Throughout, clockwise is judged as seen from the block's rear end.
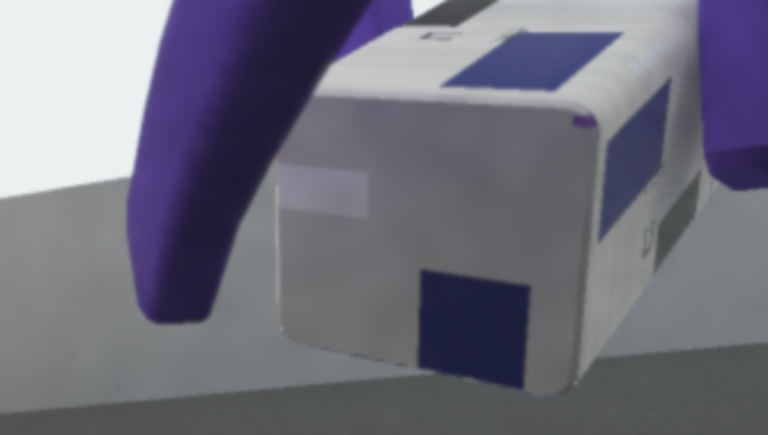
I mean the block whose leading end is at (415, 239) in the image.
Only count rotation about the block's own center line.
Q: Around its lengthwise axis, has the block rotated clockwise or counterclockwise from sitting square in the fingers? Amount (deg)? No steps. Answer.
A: counterclockwise, 14°
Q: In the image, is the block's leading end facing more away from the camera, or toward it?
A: toward
